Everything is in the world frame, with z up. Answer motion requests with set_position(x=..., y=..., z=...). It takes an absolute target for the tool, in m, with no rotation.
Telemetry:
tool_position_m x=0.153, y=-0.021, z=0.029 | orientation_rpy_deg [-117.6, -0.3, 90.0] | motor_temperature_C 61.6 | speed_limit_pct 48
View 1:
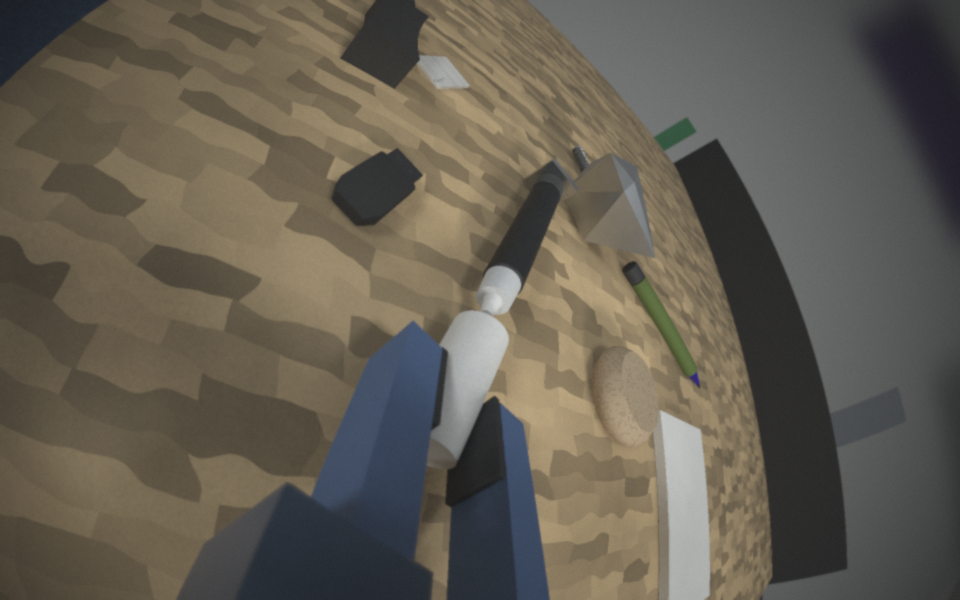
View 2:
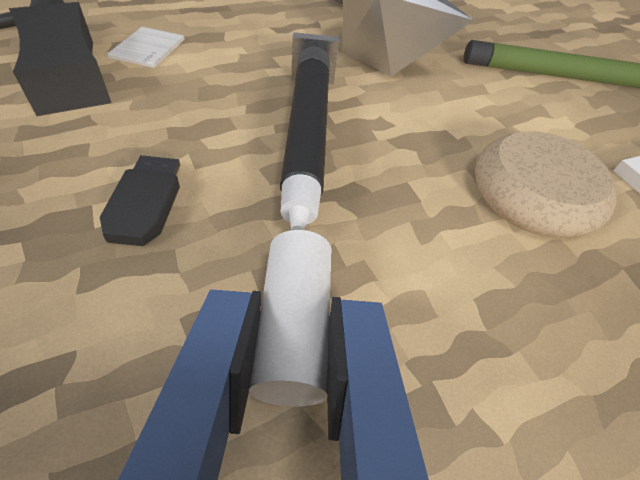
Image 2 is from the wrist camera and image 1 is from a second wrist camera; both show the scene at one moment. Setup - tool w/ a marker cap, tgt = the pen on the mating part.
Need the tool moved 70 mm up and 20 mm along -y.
set_position(x=0.153, y=-0.041, z=0.099)
